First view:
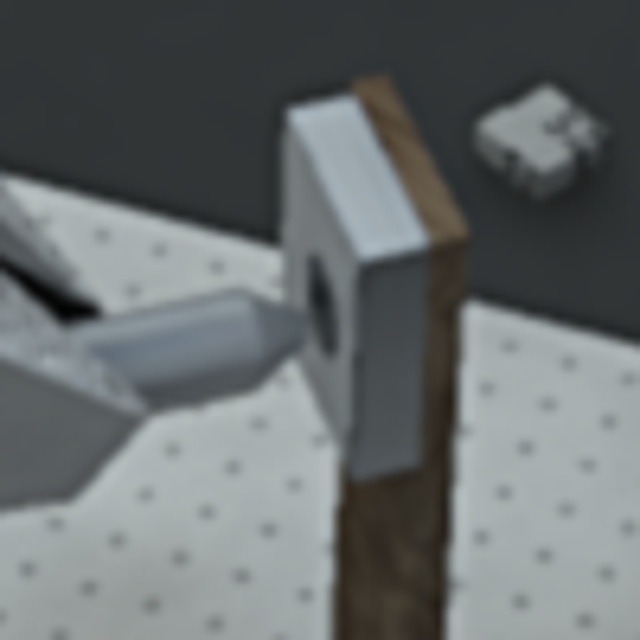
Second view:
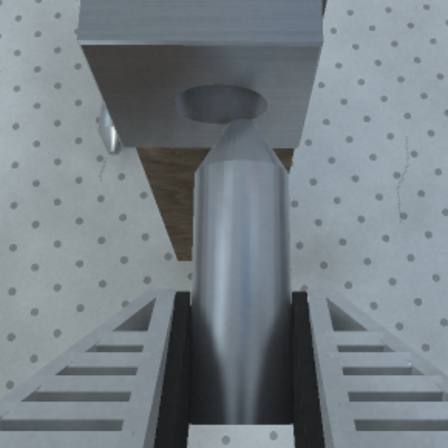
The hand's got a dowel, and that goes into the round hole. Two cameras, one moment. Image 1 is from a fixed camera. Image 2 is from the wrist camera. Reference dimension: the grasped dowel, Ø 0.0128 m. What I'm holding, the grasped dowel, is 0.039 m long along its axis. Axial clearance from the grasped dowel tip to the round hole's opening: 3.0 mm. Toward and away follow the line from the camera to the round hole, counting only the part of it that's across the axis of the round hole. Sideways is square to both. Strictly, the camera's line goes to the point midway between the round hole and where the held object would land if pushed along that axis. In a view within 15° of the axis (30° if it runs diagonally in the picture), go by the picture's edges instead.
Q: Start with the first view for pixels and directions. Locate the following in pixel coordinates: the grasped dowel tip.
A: [307, 326]

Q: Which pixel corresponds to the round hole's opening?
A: [322, 306]

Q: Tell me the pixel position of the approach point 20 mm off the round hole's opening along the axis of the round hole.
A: [167, 342]

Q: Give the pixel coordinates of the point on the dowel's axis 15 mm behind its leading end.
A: [190, 352]

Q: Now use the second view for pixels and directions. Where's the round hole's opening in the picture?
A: [220, 105]

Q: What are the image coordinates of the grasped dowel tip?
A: [241, 124]

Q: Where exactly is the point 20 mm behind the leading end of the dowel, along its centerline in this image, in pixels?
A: [241, 265]

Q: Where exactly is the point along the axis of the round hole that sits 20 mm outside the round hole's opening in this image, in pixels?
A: [218, 243]

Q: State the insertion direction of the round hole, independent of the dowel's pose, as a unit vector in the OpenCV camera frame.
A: [0.00, -0.94, 0.33]

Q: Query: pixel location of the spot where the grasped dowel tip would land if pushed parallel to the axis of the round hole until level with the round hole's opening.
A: [241, 104]

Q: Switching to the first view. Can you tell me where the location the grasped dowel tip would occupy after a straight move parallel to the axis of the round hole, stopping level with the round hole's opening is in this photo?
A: [329, 320]

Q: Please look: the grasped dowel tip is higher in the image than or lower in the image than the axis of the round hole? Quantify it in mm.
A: Lower, 2 mm

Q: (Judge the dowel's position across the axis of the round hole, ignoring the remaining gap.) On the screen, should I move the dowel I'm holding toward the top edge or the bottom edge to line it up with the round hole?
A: top
